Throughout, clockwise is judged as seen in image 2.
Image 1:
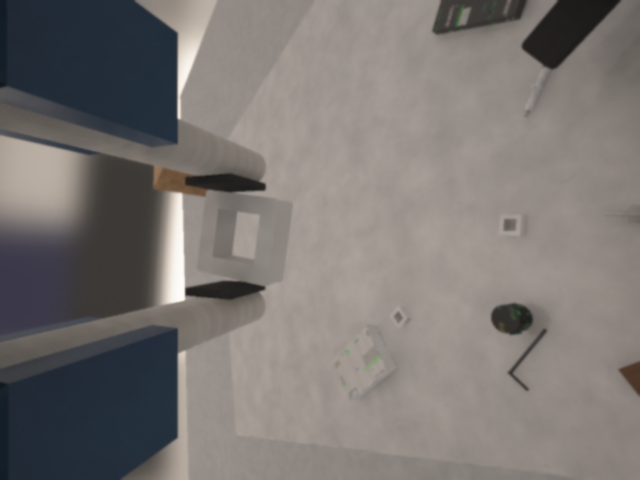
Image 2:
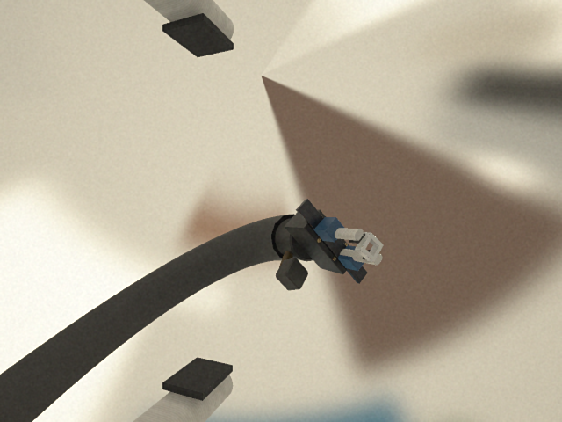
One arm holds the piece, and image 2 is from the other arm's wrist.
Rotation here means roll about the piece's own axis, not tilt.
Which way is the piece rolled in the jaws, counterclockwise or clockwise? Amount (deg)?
Counterclockwise, 8°
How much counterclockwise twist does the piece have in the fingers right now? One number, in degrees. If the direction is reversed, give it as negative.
+8
